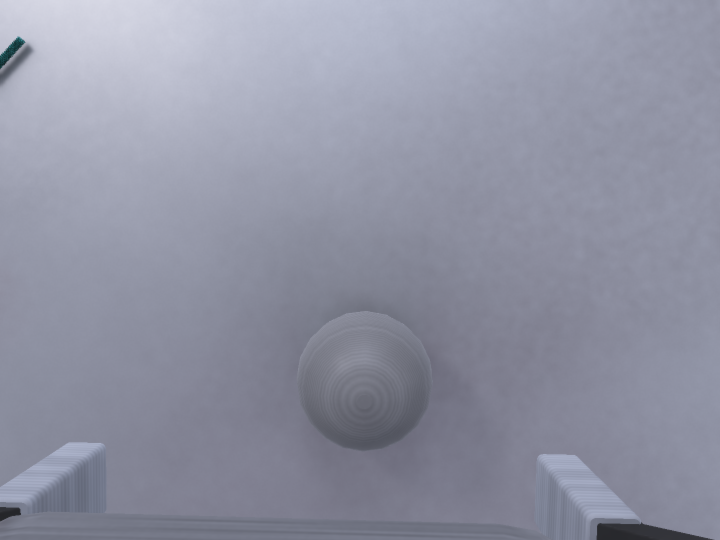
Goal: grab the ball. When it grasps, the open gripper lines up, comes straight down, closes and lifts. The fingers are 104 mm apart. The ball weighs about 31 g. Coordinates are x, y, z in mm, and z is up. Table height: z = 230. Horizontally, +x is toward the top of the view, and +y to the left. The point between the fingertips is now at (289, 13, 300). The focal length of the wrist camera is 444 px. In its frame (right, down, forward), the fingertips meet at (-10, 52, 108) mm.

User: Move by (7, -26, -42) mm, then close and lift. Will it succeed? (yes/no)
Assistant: yes
